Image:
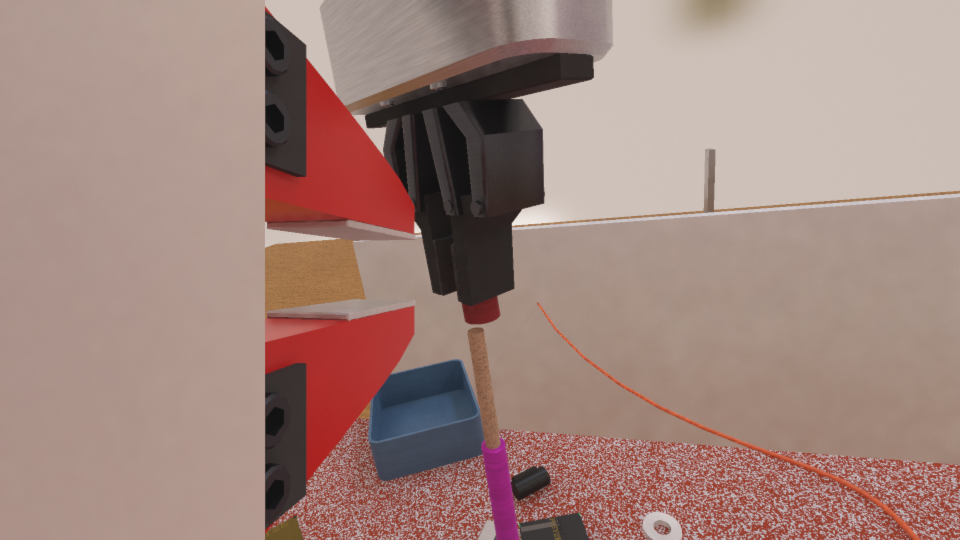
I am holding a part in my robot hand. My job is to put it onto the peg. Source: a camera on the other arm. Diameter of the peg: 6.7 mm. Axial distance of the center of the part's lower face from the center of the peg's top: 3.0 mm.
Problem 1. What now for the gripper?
Tilt the part's back end 4 deg to the near side, pivoting on its leading end. Shift the part 4 mm left and 5 mm to the near side. Then slide it straight on.
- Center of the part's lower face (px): (482, 318)
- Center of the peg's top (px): (475, 331)
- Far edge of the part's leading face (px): (481, 312)
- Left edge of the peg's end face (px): (467, 332)
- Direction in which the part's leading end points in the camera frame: [0.17, 0.96, 0.22]
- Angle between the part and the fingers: 5 deg
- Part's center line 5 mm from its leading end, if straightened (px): (481, 306)
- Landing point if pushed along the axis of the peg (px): (483, 324)
